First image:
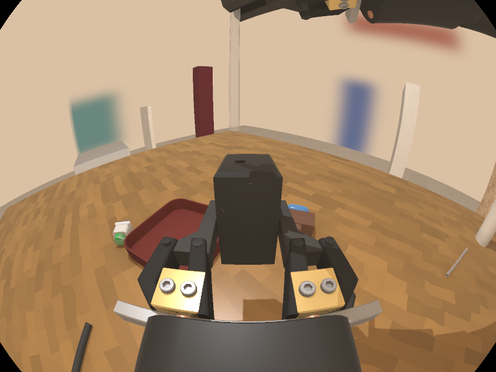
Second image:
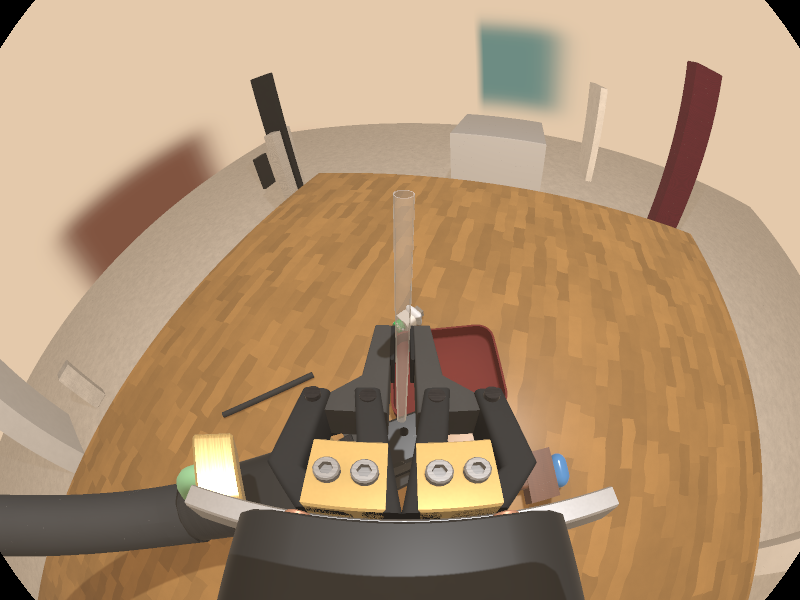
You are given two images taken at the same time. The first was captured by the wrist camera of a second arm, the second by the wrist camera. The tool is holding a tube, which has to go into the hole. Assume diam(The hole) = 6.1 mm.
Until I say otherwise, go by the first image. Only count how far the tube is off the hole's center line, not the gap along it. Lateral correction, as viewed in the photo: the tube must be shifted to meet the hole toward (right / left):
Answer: Right
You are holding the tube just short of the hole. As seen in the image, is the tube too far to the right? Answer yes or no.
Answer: No
